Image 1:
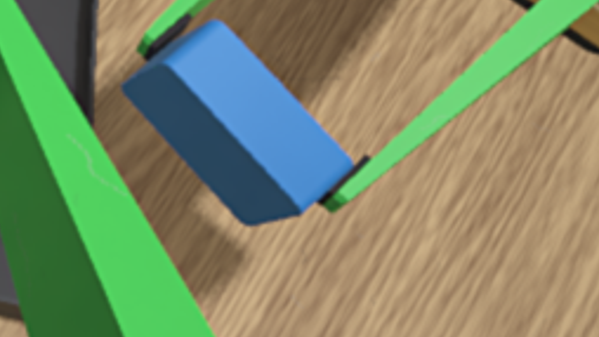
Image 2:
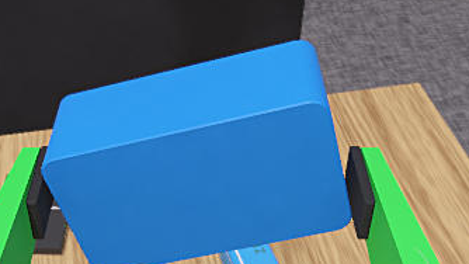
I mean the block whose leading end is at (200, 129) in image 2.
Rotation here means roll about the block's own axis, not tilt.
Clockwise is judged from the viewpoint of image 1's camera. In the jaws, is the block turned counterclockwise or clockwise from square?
Clockwise
